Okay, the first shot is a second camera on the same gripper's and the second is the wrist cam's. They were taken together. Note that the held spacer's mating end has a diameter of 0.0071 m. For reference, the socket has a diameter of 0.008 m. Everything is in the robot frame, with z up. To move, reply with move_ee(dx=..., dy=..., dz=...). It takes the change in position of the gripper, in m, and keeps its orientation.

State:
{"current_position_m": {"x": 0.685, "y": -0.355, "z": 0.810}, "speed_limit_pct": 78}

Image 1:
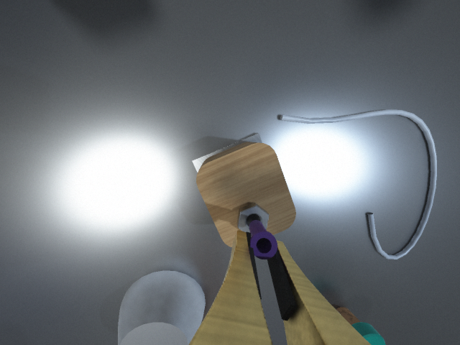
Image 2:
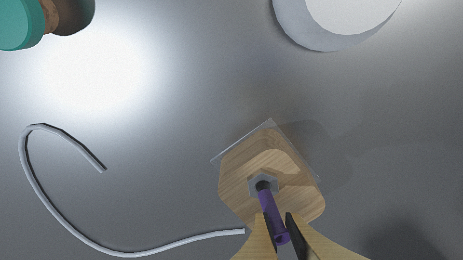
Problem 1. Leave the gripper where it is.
move_ee(dx=0.000, dy=0.000, dz=0.000)
